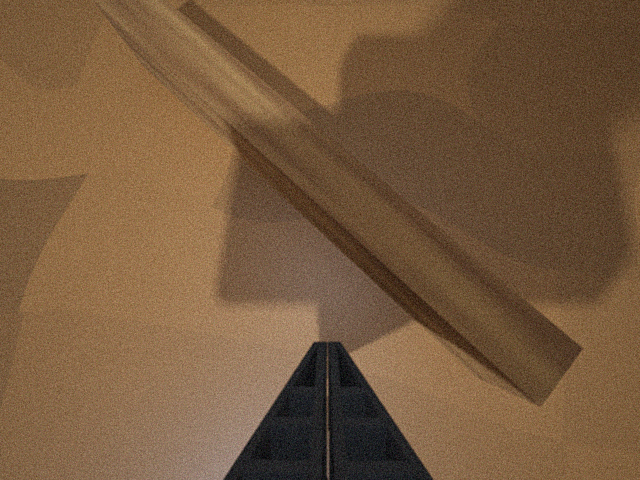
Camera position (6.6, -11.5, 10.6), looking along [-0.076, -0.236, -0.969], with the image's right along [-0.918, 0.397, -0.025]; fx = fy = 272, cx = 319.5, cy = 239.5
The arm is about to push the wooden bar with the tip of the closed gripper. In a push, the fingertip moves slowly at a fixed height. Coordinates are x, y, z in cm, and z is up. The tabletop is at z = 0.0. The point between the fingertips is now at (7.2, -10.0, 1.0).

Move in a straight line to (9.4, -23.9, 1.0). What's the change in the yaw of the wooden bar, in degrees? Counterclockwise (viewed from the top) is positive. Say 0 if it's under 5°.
0

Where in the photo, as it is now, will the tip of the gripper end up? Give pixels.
(156, 69)
